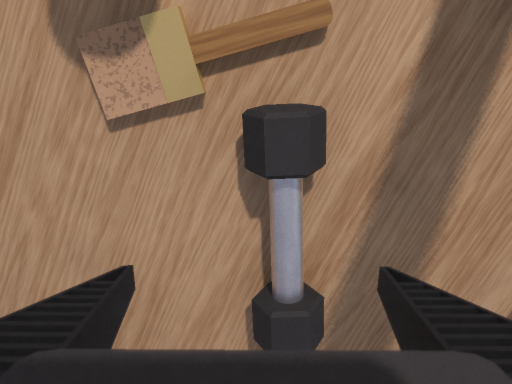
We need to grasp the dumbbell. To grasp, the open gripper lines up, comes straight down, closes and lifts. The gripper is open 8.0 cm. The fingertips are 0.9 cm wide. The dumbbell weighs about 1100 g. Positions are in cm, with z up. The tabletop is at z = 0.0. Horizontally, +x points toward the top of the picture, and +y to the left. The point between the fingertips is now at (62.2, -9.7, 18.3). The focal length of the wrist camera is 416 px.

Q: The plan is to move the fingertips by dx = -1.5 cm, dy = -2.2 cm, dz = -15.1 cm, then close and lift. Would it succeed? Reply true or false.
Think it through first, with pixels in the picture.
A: Open fingertips: (230, 182) and (347, 183)
Their height above the table: 3.2 cm
Way in: clear.
The fingers overlap it by 0.4 cm from their tips.
They meet a corner or a slope.
That's too steep for friction to hold.
Answer: false
